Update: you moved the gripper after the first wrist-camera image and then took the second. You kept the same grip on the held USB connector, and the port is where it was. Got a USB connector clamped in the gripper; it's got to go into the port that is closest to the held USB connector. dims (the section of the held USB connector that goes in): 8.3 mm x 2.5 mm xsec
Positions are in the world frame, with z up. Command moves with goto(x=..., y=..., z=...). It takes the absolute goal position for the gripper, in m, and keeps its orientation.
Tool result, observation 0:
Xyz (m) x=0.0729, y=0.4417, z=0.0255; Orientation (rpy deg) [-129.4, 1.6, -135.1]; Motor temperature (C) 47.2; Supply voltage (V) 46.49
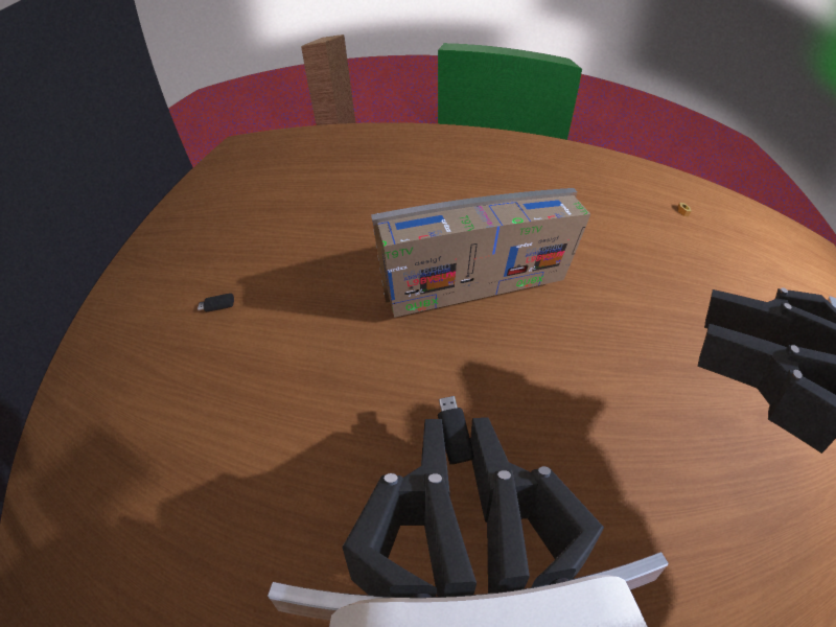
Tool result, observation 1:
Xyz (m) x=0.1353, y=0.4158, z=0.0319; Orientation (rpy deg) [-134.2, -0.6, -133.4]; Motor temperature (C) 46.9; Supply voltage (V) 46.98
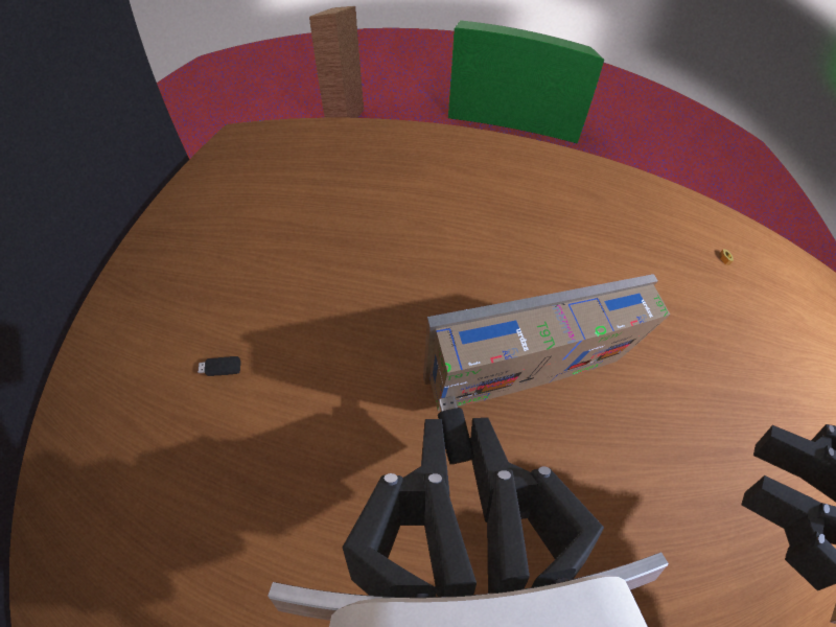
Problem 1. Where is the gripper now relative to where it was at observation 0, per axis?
x=0.0624, y=-0.0259, z=0.0064
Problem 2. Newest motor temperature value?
46.9 C
